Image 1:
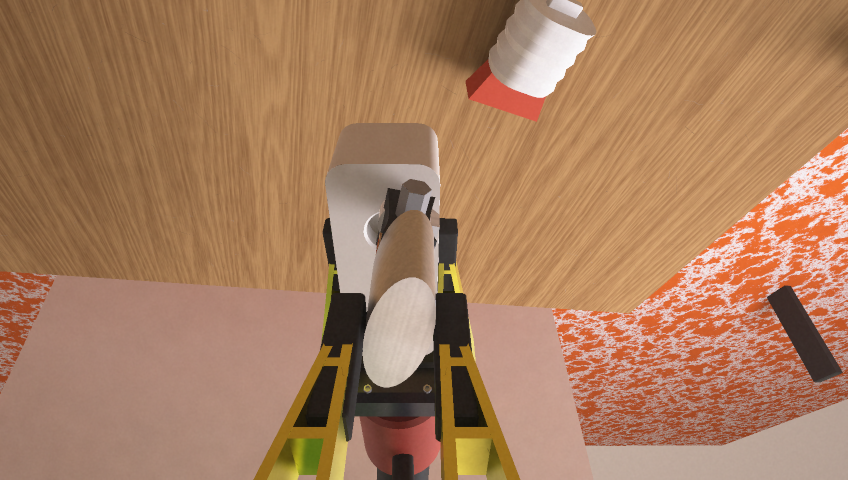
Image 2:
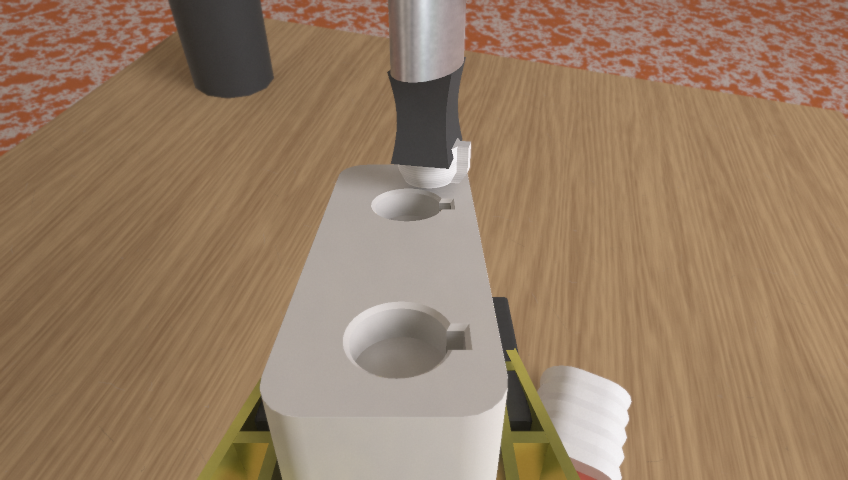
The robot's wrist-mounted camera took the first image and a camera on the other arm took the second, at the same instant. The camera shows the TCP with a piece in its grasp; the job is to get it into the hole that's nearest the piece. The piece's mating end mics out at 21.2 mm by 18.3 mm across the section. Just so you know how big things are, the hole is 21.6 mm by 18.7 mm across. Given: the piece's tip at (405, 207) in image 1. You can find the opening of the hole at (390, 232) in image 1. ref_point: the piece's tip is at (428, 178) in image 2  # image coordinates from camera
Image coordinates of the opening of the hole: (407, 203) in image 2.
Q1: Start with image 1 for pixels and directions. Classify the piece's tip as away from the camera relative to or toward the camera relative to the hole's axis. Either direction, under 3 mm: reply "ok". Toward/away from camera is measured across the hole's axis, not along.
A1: Toward
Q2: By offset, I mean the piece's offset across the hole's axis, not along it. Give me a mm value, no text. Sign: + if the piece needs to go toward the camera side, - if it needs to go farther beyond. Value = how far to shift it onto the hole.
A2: -13.4
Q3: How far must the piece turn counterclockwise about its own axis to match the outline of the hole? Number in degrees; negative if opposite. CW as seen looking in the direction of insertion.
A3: 13
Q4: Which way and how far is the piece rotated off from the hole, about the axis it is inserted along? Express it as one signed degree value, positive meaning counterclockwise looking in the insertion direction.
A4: -13°
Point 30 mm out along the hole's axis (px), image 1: (385, 285)
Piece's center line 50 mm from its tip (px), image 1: (399, 305)
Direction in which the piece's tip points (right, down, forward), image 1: [0.00, -0.60, 0.80]
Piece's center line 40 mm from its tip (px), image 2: (429, 36)
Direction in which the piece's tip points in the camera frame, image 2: [0.00, 0.86, 0.51]
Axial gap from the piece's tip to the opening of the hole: 2.3 mm
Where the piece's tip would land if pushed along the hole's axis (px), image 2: (428, 185)
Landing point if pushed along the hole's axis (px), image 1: (405, 204)
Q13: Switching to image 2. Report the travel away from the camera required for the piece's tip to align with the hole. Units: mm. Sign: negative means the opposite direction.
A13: -12.8
